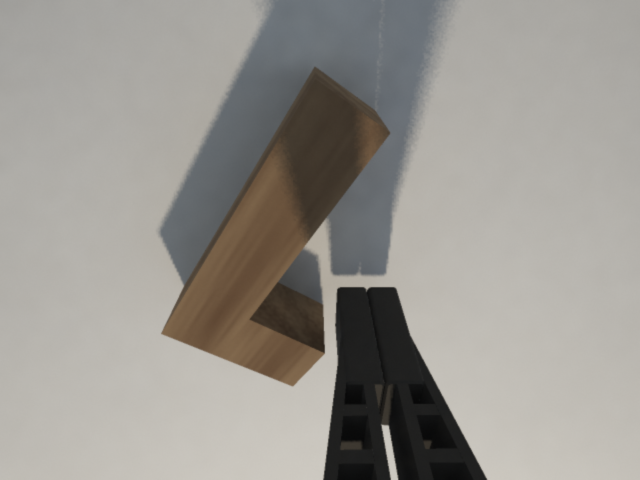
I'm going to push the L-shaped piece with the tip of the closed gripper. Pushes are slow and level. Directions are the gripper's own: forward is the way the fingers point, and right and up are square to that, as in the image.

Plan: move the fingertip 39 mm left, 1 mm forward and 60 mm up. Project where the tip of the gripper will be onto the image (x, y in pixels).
[202, 91]

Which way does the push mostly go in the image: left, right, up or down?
up

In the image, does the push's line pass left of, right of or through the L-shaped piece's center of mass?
Right of it

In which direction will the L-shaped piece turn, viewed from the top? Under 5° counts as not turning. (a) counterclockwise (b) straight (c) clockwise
a

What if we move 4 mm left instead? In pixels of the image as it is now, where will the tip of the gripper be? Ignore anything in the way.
[349, 307]

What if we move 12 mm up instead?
[368, 275]
